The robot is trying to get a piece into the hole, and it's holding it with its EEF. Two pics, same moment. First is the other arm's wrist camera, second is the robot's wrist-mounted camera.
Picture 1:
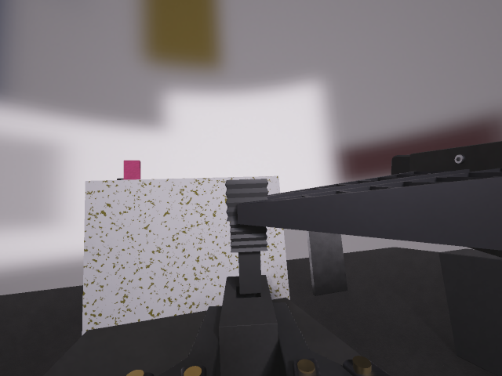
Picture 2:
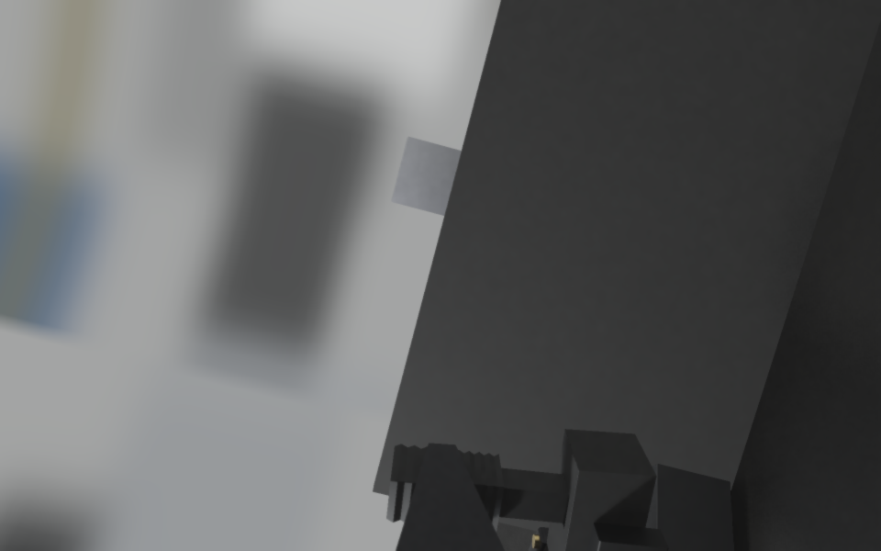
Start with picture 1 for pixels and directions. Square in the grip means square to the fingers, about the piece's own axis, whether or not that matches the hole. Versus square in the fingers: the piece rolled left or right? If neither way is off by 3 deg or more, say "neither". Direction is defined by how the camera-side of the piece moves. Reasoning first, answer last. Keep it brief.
Across its tip, its midline runs from (240, 289) to (260, 288)
Square in the fingers, that would run from (240, 289) to (260, 288)
So it's rolled about 0°
So: neither

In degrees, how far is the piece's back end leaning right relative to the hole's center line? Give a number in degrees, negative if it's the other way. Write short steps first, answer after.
Tip at (250, 289)
30 mm back along its center line: (247, 220)
If it were straight, that would be at (247, 221)
The difference has a component of 0.1 px left
At about 2.29 px/mm, that's 0.1 / 2.29 = 0.0 mm
Its back end leans asin(0.0 / 30) = 0° that way
So: 0

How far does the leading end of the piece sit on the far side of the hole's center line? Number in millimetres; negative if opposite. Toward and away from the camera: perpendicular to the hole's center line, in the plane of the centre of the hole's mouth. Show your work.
Picture 1: tip at (250, 289), hole at (248, 291)
Picture 2: tip at (563, 498), hole at (563, 500)
Let g be the gap along the axis, d the offset away from picture 1's camera, and s the offset to the right in picture 1
s ≈ 1.0 mm
In picture 1 it looks 0.9 mm out along the axis: 0.9 g + 0.44 d = 0.9
In picture 2 it looks -0.5 mm across the axis (down is positive): -0.79 d + 0.61 s = -0.5
Solving: g = 0.3 mm, d = 1.4 mm
So: +1.4

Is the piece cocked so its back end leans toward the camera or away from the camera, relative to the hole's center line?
away

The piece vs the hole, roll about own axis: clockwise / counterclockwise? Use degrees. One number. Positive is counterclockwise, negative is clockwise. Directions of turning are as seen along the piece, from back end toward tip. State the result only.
+1
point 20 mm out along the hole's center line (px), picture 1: (246, 245)
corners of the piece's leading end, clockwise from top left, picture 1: (240, 285), (259, 284), (261, 292), (240, 294)
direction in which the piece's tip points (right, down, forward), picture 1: [0.04, 1.00, 0.01]
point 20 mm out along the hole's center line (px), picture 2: (492, 495)
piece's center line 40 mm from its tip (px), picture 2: (420, 484)
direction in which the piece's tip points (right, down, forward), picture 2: [0.99, 0.11, 0.04]
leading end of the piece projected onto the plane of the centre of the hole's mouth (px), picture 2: (564, 498)
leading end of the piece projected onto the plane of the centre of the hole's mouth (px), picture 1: (250, 289)
